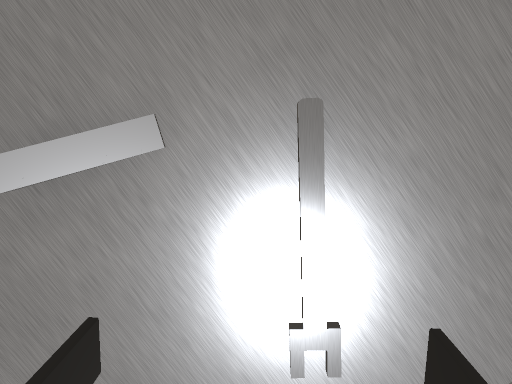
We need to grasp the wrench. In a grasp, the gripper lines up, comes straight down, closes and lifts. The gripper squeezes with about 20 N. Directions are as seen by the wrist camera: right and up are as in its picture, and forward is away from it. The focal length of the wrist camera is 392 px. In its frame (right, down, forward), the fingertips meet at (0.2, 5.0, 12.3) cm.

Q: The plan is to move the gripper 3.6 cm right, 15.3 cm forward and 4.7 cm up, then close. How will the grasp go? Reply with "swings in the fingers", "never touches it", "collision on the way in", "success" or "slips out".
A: success
